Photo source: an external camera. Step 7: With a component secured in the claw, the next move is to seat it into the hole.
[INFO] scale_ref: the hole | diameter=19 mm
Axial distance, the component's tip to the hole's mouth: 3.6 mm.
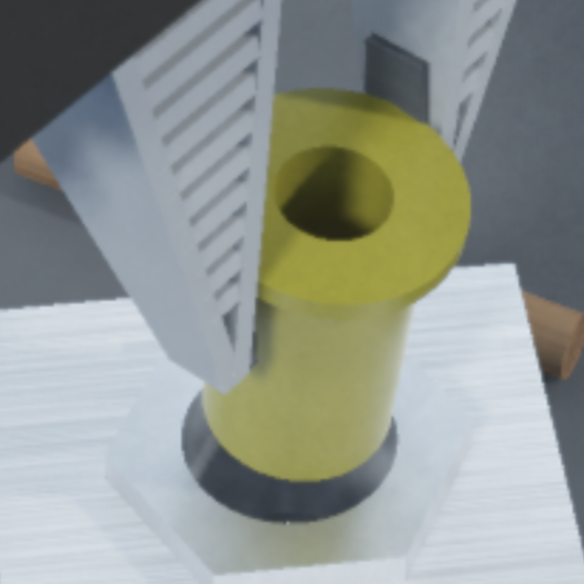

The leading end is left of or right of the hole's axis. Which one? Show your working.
Leading end at [297, 400], hole at [289, 436]
Gap along the axis ≈ 3.6 mm
Pushed straight in, it lands at [297, 427]
Its miss has a component of 8.2 px right
Scale that way ≈ 11.41 px/mm
Offset = 8.2 / 11.41 = 0.7 mm
Final answer: right

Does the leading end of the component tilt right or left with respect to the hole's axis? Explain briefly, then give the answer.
Leading end at [297, 400]
20 mm back along its center line: [322, 259]
If it were straight, that would be at [297, 243]
The difference has a component of 24.8 px right
At about 12.05 px/mm, that's 24.8 / 12.05 = 2.1 mm
Its back end leans asin(2.1 / 20) = 6° that way, so its leading end points left
Final answer: left

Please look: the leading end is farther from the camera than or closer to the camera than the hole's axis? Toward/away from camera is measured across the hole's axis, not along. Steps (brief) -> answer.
Leading end at [297, 400], hole at [289, 436]
Gap along the axis ≈ 3.6 mm
Pushed straight in, it lands at [297, 427]
Its miss has a component of 9.2 px farther from the camera
Scale that way ≈ 8.91 px/mm
Offset = 9.2 / 8.91 = 1.0 mm
Final answer: farther

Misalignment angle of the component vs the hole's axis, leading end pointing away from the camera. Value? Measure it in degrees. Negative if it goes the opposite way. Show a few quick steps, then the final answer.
If it were straight, the component would be seen about 40° from end-on
It's seen about 36° from end-on
Its back end leans 40 - 36 = 4° closer to the camera, so its leading end points farther from the camera
Final answer: 4
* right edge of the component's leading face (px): [391, 406]
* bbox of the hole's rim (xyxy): [180, 353, 397, 523]
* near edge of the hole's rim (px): [289, 523]
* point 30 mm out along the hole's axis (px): [288, 199]
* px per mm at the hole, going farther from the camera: 8.9
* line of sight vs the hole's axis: 40 degrees
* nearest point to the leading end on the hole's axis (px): [289, 409]
